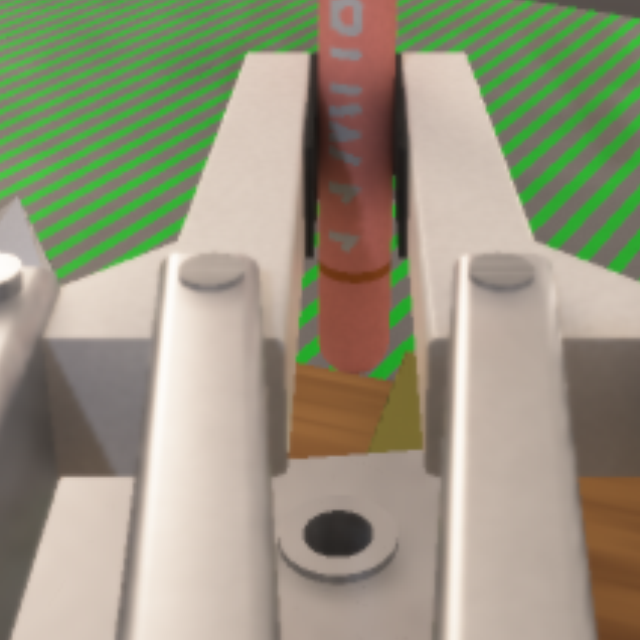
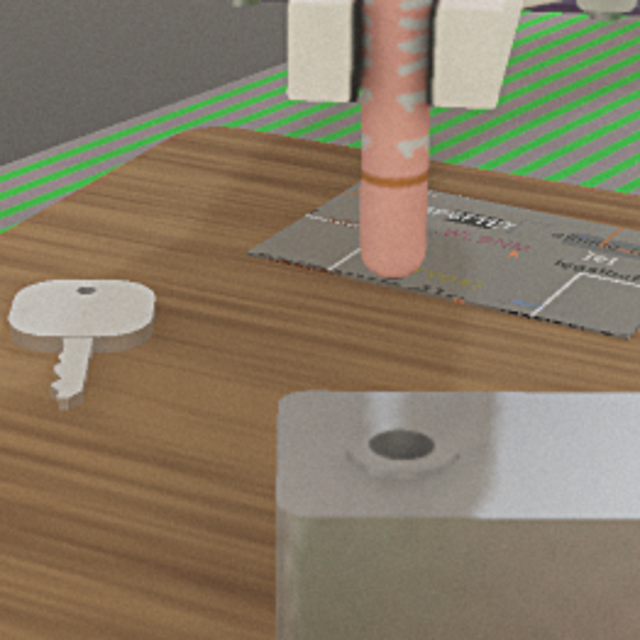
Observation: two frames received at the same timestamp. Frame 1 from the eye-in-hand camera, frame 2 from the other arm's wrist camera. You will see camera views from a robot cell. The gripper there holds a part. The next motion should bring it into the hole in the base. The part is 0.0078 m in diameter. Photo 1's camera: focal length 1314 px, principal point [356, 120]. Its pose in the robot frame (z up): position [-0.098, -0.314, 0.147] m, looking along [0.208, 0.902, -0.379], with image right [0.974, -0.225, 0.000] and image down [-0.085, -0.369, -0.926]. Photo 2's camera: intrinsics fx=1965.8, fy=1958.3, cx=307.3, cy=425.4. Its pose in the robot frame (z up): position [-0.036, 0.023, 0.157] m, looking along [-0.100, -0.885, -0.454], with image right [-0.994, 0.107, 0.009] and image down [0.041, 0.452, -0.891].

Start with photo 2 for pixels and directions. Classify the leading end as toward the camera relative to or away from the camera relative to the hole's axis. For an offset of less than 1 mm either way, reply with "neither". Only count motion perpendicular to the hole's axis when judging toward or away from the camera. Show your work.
Photo 2: leading end at [392, 276], hole at [401, 444]
Photo 1: leading end at [353, 367], hole at [338, 533]
Let g be the gap along the axis, d the offset away from photo 2's camera, and s the offset to the right in photo 2
s ≈ -1.8 mm
In photo 2 it looks 20.3 mm out along the axis: 0.89 g + 0.46 d = 20.3
In photo 1 it looks 17.5 mm out along the axis: 0.77 g - 0.64 d - 0.03 s = 17.5
Solving: g = 22.8 mm, d = 0.1 mm
Answer: neither

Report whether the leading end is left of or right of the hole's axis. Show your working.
Leading end at [392, 276], hole at [401, 444]
Gap along the axis ≈ 22.8 mm
Pushed straight in, it lands at [387, 443]
Its miss has a component of 14.5 px left
Scale that way ≈ 7.99 px/mm
Offset = 14.5 / 7.99 = 1.8 mm
Answer: left

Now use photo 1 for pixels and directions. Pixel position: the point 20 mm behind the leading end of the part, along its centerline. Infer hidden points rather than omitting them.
[355, 204]

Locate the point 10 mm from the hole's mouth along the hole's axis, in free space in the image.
[337, 463]

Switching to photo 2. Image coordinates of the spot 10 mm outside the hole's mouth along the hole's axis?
[404, 373]

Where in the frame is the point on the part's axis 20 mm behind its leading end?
[395, 117]

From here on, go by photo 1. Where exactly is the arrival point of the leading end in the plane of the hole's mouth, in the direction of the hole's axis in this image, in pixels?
[353, 533]
